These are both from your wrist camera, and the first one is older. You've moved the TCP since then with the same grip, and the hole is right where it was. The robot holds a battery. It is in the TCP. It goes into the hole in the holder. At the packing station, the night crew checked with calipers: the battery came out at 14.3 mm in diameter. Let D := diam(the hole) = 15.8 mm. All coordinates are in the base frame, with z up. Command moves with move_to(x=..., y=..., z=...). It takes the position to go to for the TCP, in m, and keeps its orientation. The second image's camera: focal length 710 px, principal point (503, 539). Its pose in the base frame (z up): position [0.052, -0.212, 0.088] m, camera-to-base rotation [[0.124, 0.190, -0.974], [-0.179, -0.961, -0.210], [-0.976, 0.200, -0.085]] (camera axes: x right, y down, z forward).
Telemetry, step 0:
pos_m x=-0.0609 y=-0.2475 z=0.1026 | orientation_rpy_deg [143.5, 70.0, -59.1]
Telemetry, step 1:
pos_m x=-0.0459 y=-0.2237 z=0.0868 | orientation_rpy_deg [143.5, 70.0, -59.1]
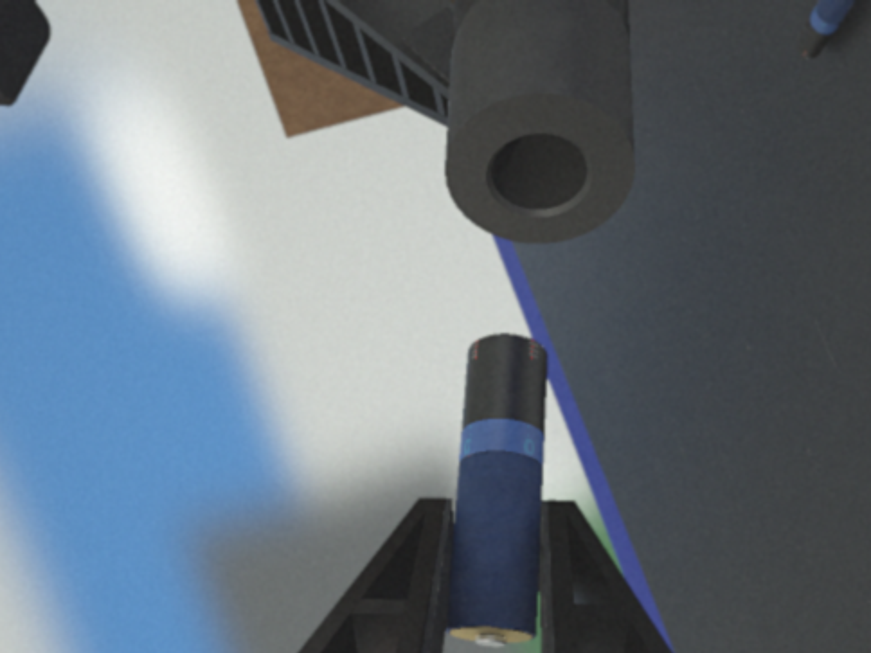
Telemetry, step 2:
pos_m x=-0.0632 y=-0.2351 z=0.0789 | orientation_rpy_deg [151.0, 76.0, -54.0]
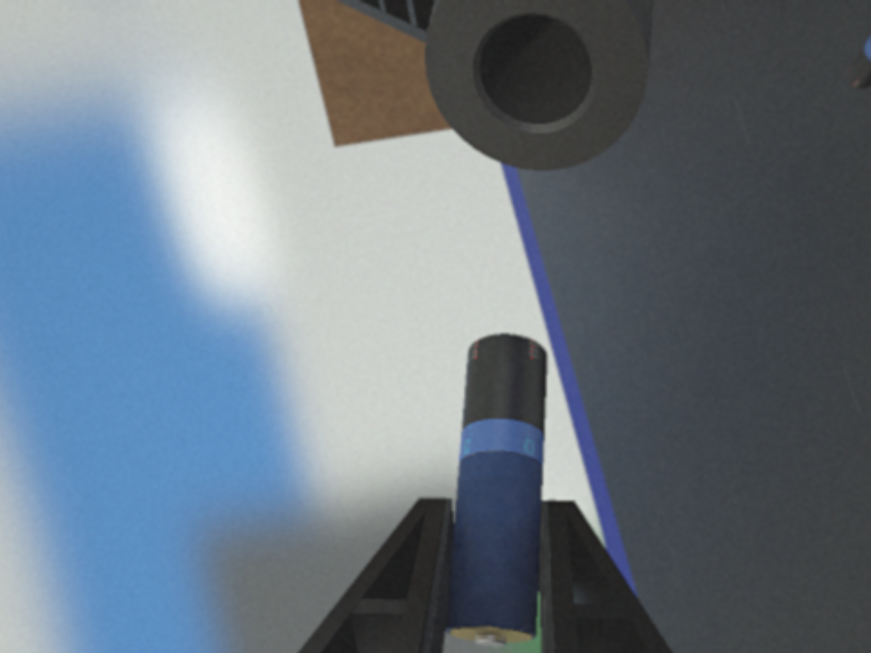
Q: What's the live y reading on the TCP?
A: -0.2351 m
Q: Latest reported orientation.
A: [151.0, 76.0, -54.0]
